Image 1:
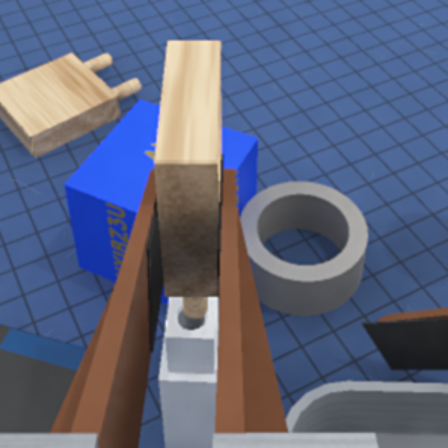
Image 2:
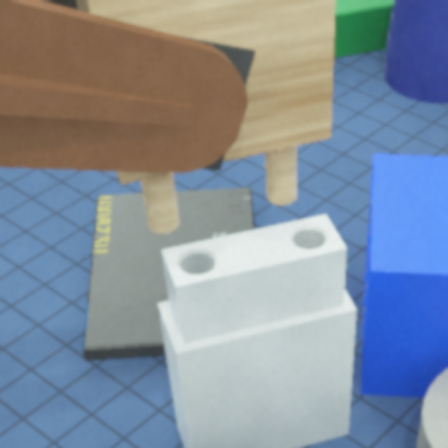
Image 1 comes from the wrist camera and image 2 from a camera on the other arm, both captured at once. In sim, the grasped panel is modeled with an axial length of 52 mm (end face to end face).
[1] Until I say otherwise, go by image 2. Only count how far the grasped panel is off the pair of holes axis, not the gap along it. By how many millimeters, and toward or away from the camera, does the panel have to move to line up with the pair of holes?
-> 3 mm away from the camera.
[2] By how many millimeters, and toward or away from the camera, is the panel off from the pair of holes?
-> 3 mm toward the camera.
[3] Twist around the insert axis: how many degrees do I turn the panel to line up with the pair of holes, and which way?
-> 2°, clockwise
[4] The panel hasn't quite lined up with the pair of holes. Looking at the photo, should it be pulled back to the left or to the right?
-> It should be pulled back to the right.
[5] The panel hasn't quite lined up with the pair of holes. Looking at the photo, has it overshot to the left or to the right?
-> It has overshot to the left.
